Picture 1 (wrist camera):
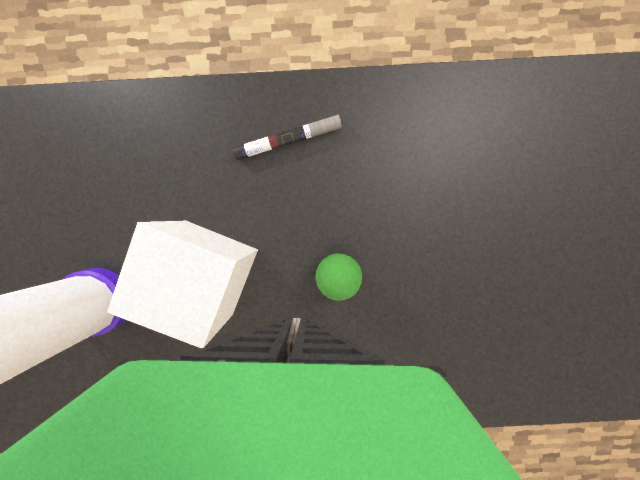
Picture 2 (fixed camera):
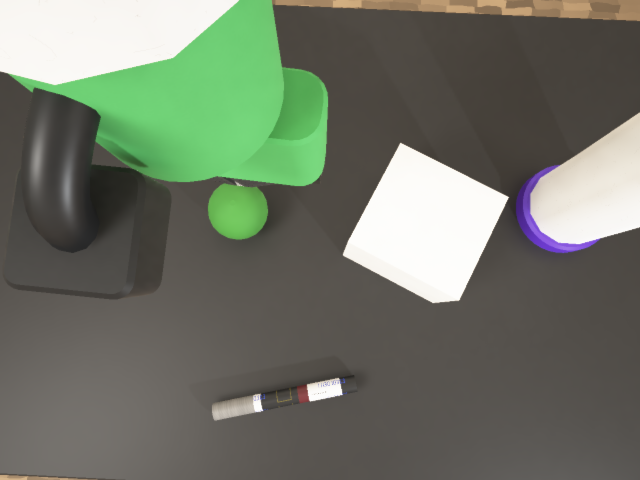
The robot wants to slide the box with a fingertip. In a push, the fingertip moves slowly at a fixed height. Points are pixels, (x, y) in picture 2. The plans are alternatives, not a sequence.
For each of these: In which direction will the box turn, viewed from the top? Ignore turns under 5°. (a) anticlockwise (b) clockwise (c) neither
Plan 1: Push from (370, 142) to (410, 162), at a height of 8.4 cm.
b
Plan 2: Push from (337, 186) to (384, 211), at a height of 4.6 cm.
c
